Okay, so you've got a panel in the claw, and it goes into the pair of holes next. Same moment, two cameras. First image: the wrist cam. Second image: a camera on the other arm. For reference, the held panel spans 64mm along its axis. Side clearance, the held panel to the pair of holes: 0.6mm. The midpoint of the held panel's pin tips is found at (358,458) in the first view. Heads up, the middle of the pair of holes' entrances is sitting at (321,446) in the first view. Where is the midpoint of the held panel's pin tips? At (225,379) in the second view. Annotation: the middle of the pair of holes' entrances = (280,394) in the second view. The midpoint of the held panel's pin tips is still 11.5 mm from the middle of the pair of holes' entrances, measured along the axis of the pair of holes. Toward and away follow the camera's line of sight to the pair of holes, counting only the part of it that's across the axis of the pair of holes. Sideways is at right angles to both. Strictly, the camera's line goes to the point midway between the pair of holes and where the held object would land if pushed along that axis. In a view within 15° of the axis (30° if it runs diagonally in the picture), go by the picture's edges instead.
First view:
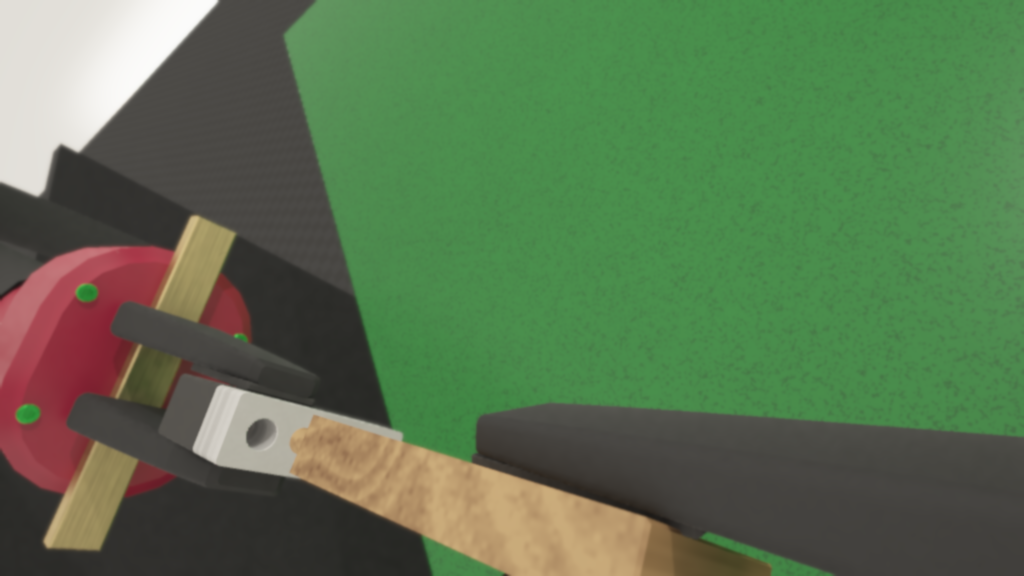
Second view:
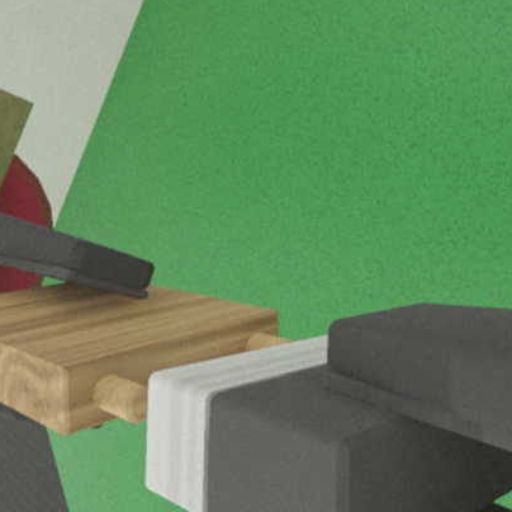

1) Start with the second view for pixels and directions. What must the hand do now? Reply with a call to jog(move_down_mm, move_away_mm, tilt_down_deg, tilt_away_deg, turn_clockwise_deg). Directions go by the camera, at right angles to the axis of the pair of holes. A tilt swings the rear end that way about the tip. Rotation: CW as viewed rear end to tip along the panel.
jog(-0.2, -0.5, 0, 0, -4)

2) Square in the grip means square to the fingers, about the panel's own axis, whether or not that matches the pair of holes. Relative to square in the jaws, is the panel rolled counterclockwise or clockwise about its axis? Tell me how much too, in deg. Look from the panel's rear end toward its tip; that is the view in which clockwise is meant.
Clockwise, 23 deg

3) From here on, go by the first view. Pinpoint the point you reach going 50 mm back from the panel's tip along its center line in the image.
(602,547)

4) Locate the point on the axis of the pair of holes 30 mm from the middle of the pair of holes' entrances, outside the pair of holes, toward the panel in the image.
(425,486)

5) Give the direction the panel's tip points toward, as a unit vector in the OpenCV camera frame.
[-0.74, -0.02, 0.67]

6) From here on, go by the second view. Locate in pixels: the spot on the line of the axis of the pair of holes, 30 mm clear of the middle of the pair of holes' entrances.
(147,351)

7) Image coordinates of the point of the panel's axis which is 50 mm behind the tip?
(52,323)

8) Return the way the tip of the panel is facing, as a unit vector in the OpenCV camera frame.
[0.75, -0.01, -0.66]

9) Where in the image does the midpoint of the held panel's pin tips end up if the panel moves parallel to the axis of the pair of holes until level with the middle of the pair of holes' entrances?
(282,397)

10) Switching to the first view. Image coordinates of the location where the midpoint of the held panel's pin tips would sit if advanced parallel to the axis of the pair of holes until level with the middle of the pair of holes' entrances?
(323,445)

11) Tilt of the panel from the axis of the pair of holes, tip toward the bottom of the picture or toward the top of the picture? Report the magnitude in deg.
0 deg
